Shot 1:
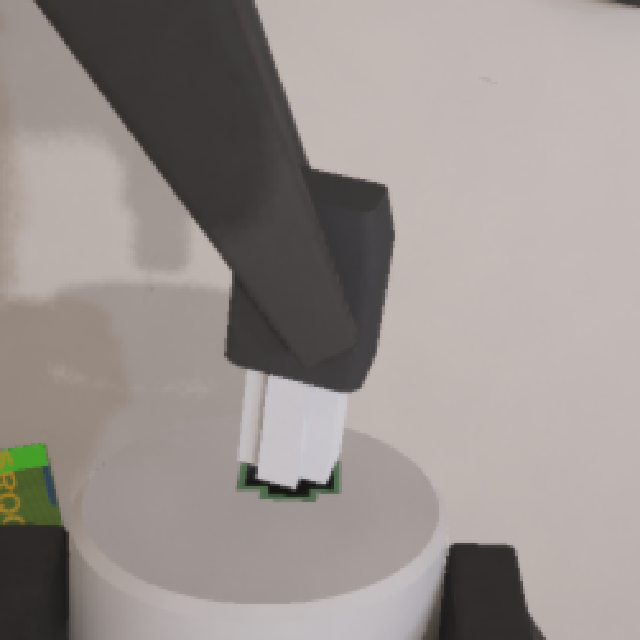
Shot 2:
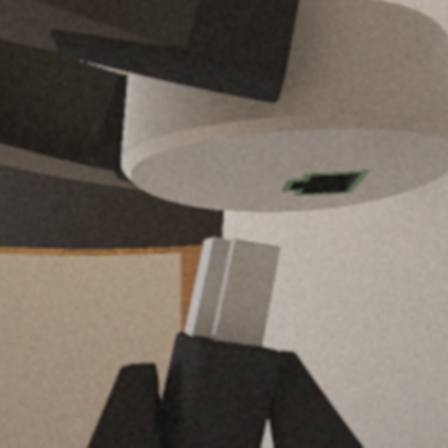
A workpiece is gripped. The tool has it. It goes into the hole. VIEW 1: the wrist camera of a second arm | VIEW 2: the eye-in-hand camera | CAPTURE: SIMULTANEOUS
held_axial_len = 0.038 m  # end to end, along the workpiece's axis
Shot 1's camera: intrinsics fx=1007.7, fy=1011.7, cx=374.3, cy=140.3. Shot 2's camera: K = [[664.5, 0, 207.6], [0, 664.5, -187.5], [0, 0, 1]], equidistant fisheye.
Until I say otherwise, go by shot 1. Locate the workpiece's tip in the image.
(289,457)
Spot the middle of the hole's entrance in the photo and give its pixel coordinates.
(290,474)
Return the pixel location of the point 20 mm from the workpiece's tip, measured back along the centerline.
(306,321)
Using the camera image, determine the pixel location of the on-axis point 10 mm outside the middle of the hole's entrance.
(294,408)
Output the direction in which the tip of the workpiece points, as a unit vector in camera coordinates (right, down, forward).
[-0.13, 0.93, 0.34]
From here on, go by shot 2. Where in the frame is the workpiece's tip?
(245,244)
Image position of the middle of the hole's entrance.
(329,184)
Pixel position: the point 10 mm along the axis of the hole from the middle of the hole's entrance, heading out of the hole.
(333,246)
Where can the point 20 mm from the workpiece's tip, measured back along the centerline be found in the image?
(219,372)
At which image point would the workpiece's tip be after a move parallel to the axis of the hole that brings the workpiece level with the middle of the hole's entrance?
(245,186)
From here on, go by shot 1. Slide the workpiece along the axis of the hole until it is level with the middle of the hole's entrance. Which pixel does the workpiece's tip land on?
(285,524)
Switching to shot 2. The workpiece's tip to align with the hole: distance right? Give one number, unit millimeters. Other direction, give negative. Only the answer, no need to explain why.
12.6
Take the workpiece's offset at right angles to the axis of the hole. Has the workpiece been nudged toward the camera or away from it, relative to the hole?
Toward it
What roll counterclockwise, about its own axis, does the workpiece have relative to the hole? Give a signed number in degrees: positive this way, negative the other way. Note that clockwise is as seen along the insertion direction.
-15
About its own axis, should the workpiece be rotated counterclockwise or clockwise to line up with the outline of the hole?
Counterclockwise
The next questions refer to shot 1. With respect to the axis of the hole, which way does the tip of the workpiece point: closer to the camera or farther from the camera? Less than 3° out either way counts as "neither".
Farther
